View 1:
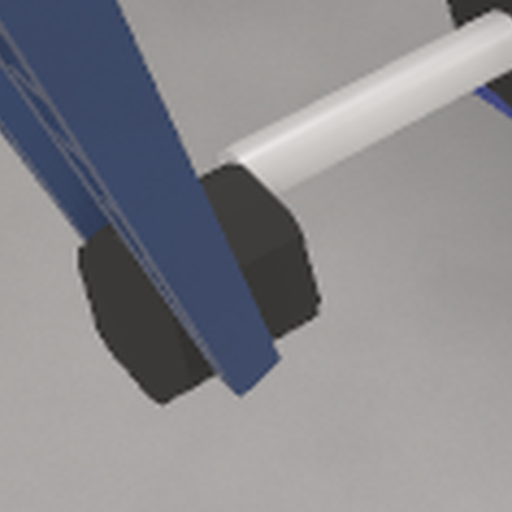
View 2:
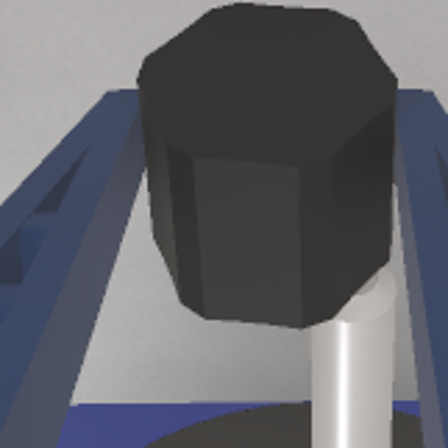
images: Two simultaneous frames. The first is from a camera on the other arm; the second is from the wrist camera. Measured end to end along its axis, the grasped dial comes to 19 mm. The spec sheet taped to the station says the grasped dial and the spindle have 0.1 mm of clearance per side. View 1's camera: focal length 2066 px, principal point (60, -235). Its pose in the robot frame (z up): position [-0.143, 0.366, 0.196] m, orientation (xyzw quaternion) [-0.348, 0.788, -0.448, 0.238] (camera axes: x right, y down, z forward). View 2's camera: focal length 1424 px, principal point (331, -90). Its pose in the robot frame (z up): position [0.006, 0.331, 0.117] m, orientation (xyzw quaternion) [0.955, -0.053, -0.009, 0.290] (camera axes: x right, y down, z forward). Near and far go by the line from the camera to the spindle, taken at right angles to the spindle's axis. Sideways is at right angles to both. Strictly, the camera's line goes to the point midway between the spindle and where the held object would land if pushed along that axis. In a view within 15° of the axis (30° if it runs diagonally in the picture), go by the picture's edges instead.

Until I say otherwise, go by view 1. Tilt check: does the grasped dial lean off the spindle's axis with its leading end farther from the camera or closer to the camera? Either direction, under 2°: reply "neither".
neither
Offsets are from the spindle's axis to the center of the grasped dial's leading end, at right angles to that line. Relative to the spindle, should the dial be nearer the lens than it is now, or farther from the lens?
Farther
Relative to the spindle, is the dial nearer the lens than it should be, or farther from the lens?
Nearer
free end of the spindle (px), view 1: (224, 185)
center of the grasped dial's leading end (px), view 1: (261, 246)
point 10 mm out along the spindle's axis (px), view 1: (157, 220)
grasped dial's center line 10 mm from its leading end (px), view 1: (195, 282)
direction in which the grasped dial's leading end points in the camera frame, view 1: [0.82, -0.32, 0.47]
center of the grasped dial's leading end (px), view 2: (272, 239)
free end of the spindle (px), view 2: (353, 276)
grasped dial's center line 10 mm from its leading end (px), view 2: (269, 158)
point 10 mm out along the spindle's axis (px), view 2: (354, 195)
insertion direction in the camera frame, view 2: [0.00, 0.83, 0.56]
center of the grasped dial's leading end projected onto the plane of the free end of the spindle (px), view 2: (272, 240)
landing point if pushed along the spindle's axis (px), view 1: (263, 245)
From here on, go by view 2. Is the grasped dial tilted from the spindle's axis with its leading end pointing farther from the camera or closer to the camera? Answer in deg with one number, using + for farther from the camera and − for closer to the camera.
0
